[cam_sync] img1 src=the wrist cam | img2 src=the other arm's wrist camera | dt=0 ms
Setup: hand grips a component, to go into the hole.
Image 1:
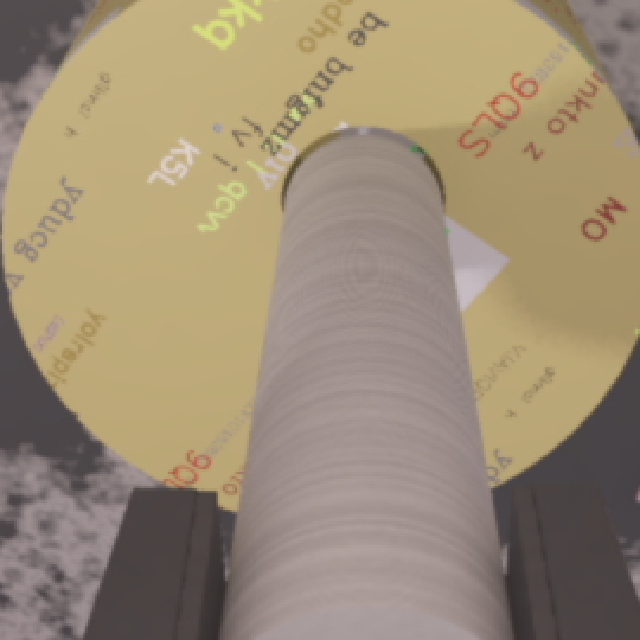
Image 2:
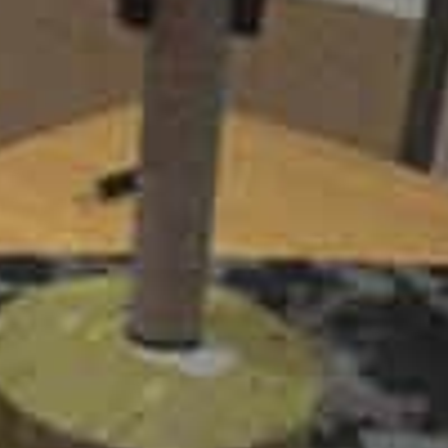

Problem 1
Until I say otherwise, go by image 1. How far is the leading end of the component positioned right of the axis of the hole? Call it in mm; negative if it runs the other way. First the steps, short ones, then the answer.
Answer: Tip at (363, 209), hole at (363, 201)
Gap along the axis ≈ 1.3 mm
Pushed straight in, it lands at (363, 205)
Its miss has a component of 0.1 px right
Scale that way ≈ 8.12 px/mm
Offset = 0.1 / 8.12 = 0.0 mm
Answer: 0.0

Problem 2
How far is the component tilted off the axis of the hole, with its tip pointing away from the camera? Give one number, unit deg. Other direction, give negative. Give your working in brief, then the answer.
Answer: If it were straight, the component would be seen about 27° from end-on
It's seen about 20° from end-on
Its back end leans 27 - 20 = 7° closer to the camera, so its tip points farther from the camera
Answer: 7

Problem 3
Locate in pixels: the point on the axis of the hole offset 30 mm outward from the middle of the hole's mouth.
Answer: (364, 333)

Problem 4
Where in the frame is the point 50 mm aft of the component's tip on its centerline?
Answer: (364, 411)

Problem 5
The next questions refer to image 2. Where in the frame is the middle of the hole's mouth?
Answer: (163, 331)

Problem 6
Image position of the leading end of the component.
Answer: (164, 328)

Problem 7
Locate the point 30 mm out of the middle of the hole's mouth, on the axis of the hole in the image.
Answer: (176, 223)

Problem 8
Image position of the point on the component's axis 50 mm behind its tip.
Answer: (180, 134)

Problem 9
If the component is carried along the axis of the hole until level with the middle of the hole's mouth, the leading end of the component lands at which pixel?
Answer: (163, 332)
